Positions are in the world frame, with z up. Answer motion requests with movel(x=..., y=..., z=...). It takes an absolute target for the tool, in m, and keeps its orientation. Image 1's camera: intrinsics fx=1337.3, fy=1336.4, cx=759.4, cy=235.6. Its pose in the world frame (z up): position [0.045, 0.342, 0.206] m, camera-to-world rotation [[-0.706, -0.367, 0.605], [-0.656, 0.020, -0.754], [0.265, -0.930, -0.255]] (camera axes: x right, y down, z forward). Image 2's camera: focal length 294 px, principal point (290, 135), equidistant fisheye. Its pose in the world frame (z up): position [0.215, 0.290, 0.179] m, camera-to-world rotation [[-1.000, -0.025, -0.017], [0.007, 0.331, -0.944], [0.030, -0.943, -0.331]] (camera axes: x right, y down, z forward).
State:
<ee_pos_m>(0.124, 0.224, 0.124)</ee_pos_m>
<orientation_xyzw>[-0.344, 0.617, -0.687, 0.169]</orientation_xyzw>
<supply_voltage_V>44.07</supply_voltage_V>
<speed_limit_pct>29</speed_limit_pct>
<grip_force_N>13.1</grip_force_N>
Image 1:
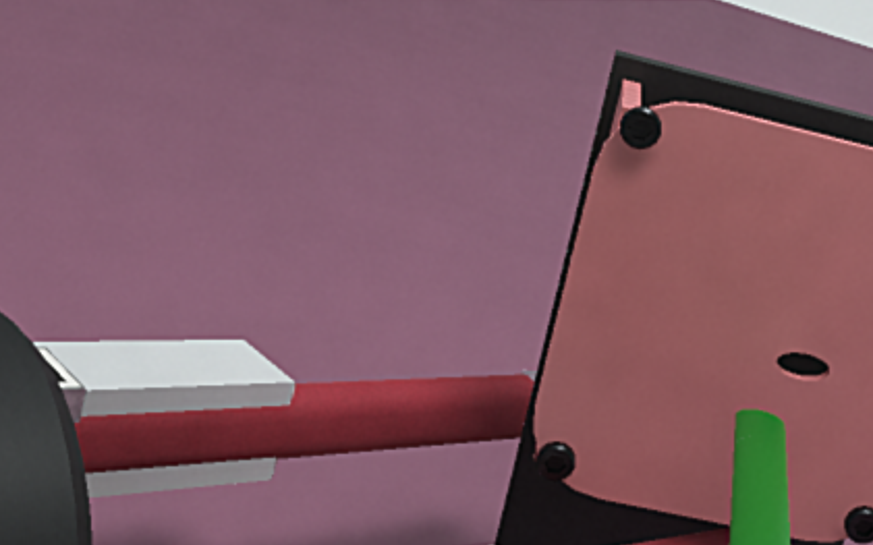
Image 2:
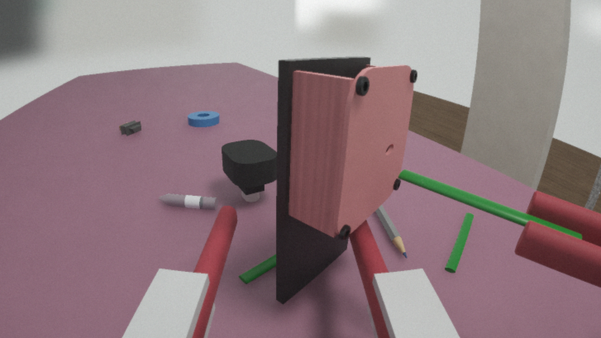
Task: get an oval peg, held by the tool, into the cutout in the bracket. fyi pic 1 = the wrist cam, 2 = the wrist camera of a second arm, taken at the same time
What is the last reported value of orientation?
[-0.344, 0.617, -0.687, 0.169]

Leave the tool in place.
movel(x=0.124, y=0.224, z=0.124)
